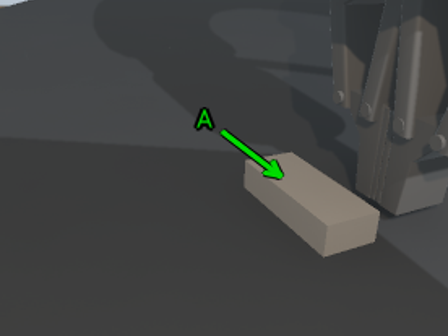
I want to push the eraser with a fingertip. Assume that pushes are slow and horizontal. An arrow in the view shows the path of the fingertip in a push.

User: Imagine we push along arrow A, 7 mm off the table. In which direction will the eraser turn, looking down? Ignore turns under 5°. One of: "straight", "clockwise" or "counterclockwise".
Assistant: straight
